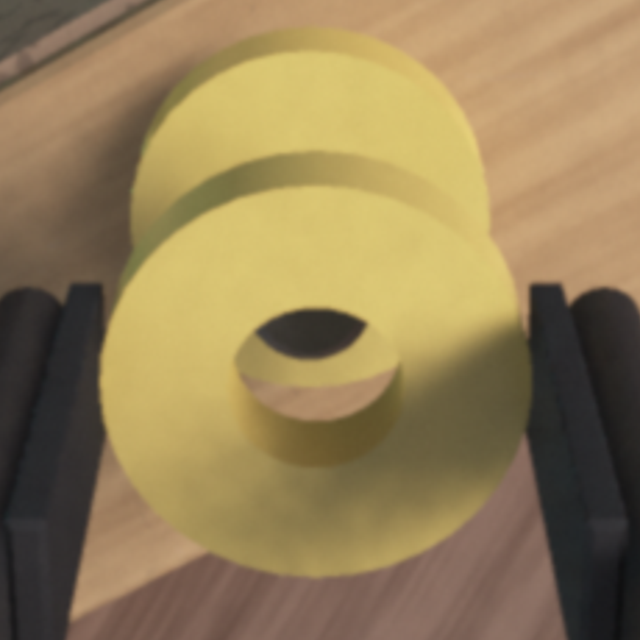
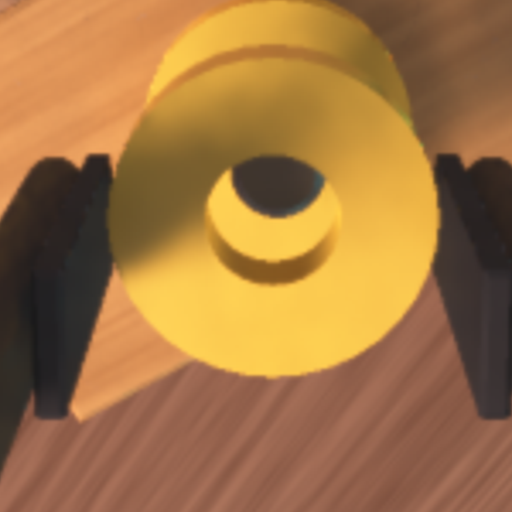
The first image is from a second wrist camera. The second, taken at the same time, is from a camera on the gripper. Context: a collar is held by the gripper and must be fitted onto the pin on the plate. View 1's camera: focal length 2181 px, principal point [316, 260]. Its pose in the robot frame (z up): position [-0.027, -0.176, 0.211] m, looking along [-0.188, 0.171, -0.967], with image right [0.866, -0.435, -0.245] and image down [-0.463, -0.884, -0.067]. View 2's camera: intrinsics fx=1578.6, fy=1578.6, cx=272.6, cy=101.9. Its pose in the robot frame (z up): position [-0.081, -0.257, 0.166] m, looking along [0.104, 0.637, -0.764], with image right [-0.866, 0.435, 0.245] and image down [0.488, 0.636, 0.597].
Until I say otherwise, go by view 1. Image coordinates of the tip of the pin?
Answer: [309, 308]
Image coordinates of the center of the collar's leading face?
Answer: [316, 344]
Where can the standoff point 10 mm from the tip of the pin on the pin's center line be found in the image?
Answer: [308, 363]
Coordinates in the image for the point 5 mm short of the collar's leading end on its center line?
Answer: [316, 372]
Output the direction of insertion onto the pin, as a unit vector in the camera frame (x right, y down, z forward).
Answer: [0.00, -0.38, 0.93]
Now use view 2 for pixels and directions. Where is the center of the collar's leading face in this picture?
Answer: [273, 198]
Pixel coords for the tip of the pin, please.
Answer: [278, 174]
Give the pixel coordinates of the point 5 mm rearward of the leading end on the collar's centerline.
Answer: [273, 212]
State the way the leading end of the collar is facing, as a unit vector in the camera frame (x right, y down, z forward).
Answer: [0.00, -0.21, 0.98]
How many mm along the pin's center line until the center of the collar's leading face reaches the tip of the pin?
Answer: 8 mm
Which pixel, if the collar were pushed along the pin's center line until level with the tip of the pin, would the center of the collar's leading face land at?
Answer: [273, 178]
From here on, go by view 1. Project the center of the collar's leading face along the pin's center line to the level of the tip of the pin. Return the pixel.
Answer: [316, 303]
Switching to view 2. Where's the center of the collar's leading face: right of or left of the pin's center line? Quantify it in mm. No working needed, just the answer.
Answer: 1 mm left
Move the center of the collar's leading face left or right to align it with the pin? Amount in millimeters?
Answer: 1 mm right
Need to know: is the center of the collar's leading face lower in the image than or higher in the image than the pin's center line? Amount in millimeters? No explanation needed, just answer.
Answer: 0 mm
